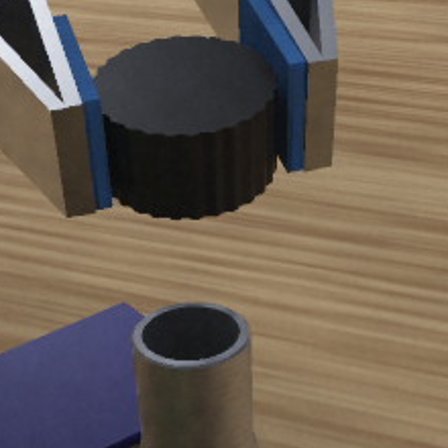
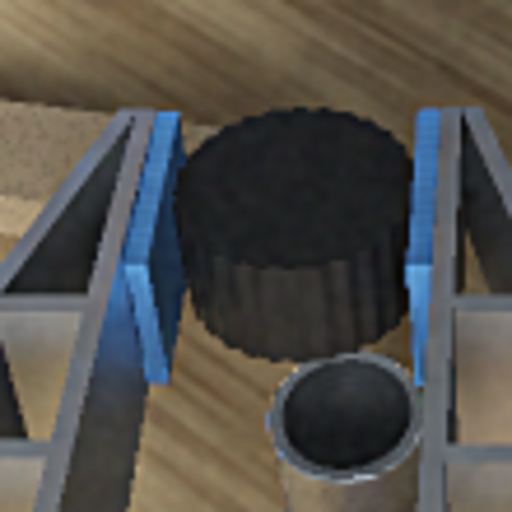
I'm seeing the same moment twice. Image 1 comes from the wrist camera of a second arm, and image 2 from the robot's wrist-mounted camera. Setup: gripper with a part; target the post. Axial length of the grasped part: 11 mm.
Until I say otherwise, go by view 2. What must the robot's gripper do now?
Swing the part's tail end 4° left and 9° towards the camera, pivoting on its bottom. Shift the part 1.2 mm right. Then guide it straight on.
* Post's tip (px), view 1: (190, 332)
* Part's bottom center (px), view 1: (188, 166)
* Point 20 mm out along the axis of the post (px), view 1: (182, 197)
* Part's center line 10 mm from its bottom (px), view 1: (184, 92)
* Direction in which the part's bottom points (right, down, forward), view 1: [0.05, 0.67, 0.74]
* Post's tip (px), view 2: (346, 413)
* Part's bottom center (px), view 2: (305, 278)
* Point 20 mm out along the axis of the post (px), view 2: (322, 297)
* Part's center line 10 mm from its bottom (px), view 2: (295, 195)
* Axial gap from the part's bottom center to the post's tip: 23.7 mm
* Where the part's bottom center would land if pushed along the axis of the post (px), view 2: (335, 417)
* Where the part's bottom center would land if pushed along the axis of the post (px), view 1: (197, 329)
